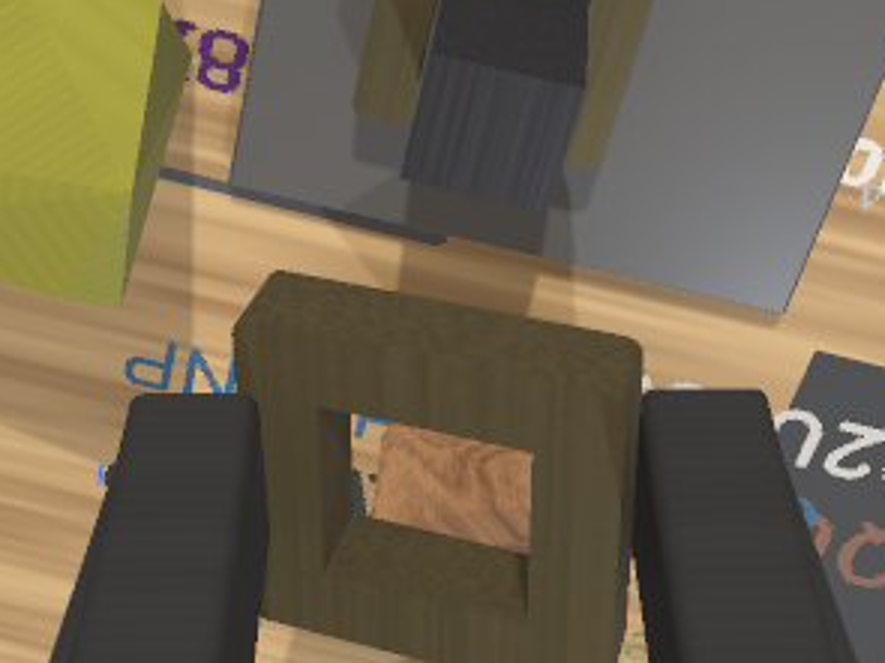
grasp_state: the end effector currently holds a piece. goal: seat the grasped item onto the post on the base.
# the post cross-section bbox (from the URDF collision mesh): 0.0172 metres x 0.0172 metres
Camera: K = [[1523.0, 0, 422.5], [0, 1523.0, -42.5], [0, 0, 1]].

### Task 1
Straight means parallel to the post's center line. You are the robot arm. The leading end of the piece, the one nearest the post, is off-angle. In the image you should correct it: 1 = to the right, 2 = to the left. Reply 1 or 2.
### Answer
2

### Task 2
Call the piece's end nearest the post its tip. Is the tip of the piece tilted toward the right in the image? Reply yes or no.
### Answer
yes

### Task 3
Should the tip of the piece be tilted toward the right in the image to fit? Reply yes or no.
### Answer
no

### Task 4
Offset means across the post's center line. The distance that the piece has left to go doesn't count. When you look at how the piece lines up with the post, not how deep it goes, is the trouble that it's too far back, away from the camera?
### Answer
Yes

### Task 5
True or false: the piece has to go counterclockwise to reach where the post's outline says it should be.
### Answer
False.

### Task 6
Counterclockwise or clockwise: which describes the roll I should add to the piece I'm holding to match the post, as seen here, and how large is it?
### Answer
Clockwise, 12.9°.

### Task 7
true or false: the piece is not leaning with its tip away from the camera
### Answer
false

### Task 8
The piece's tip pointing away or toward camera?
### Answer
away

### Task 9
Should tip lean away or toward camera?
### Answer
toward
